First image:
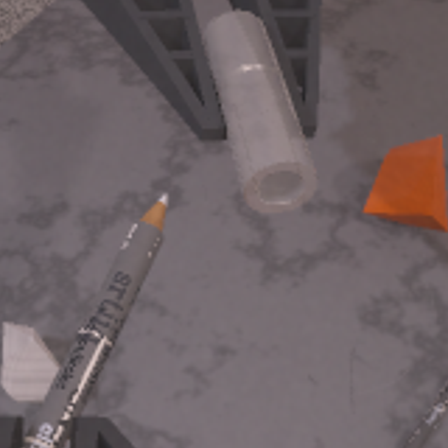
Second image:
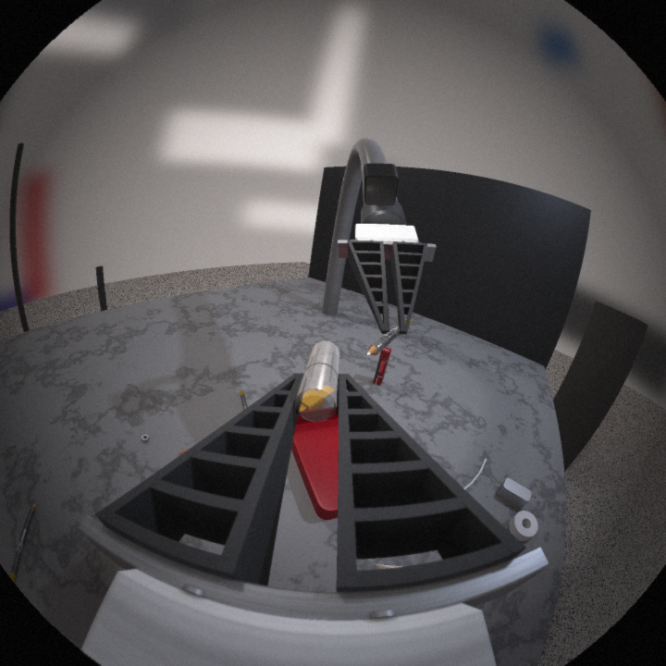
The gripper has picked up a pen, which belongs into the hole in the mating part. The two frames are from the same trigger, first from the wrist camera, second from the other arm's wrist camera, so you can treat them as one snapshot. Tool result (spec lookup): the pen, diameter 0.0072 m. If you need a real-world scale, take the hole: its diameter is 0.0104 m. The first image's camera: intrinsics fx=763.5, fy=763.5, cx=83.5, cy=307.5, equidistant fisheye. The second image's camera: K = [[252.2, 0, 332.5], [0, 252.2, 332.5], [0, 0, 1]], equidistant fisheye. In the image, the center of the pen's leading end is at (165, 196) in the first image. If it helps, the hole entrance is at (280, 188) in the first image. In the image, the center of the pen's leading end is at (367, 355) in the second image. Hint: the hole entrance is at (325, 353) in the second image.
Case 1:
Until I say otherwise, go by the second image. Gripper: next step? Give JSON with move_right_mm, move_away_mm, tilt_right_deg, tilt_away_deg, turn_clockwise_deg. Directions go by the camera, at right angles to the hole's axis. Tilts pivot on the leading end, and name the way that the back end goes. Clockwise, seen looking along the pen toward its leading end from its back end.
{"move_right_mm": -25.2, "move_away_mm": -1.1, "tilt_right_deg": -27, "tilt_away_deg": -4, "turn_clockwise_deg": 0}
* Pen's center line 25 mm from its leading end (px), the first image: (120, 288)
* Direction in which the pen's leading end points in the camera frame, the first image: [0.40, -0.79, 0.46]
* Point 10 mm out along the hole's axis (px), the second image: (326, 347)
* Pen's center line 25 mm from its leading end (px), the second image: (380, 344)
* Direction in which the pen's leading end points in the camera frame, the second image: [-0.49, 0.22, -0.84]
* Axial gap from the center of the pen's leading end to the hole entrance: 0.6 mm
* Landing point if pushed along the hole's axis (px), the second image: (367, 355)
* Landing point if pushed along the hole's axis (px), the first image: (165, 193)
